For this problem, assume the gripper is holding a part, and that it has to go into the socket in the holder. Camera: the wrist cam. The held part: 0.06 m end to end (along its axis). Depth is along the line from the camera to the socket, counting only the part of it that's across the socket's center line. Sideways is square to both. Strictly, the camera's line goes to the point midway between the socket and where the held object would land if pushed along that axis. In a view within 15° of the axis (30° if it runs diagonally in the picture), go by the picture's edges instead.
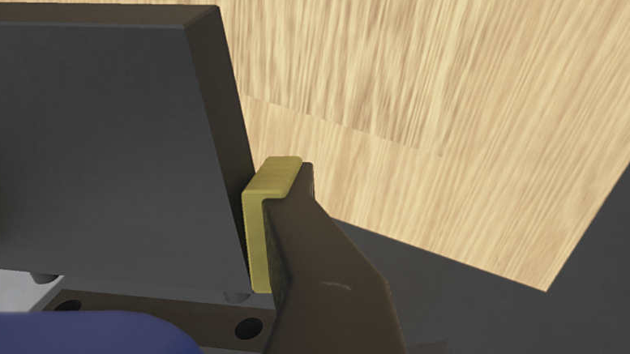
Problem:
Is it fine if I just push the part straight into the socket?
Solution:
Yes. It's lined up and straight, so guide it straight in.
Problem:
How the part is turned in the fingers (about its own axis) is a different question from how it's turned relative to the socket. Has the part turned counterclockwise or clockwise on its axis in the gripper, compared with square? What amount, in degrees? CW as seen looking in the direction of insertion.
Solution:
clockwise, 10 degrees
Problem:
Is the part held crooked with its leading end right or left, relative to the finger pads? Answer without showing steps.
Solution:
right
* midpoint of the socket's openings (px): (155, 318)
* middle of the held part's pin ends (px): (141, 286)
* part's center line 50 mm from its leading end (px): (52, 71)
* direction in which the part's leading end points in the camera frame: [0.03, 0.85, 0.53]
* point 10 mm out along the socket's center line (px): (142, 287)
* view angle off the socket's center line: 48 degrees
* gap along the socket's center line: 10 mm
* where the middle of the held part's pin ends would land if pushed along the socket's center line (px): (154, 318)
